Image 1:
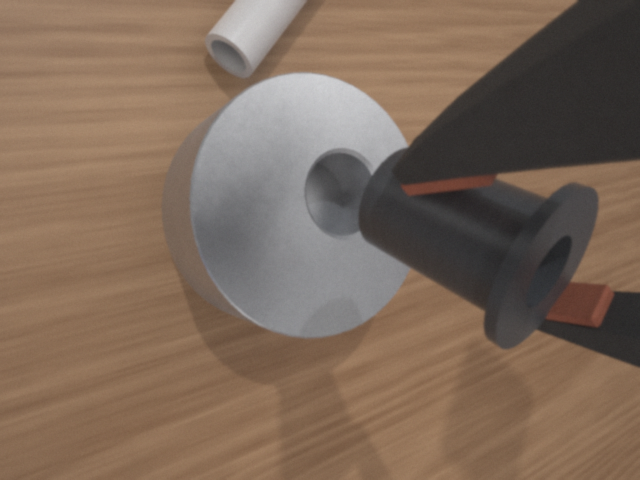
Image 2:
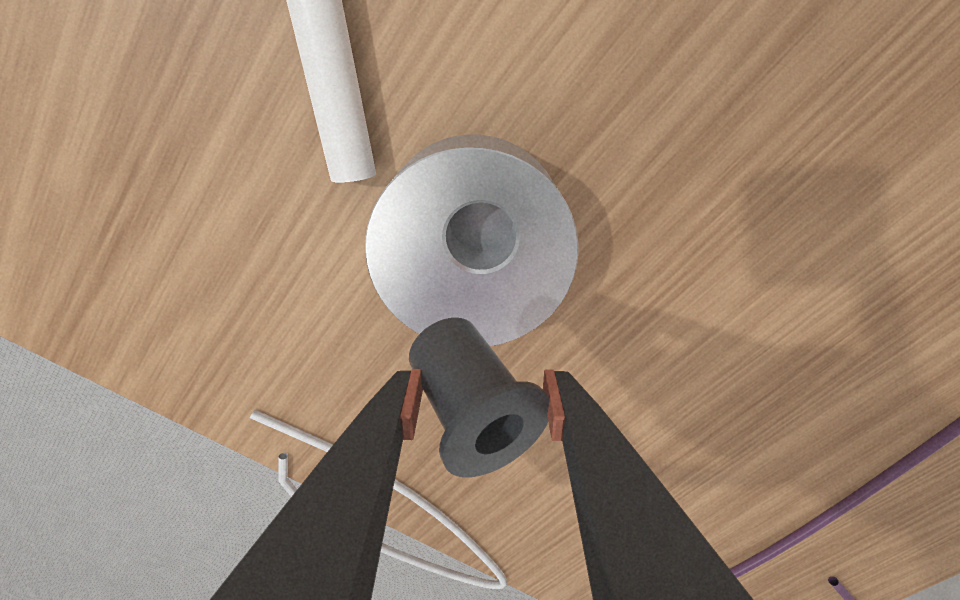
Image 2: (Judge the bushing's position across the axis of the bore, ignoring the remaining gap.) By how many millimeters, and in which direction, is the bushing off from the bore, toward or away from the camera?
16.1 mm away from the camera
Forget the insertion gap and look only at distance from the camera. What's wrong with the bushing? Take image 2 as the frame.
Too far from the camera.
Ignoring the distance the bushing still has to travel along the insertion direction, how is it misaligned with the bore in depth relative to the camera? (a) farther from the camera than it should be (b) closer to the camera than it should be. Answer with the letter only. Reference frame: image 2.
a
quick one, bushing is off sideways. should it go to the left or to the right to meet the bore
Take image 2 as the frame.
to the right
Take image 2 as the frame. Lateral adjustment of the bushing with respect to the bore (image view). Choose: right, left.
Right
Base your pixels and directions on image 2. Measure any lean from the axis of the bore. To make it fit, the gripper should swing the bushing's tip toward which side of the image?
Right
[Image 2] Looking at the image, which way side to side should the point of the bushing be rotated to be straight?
Right
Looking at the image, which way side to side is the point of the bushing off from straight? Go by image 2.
Left
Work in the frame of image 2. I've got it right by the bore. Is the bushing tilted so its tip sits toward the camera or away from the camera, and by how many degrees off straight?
Tip toward the camera, 7°
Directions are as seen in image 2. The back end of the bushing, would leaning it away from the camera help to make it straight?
No
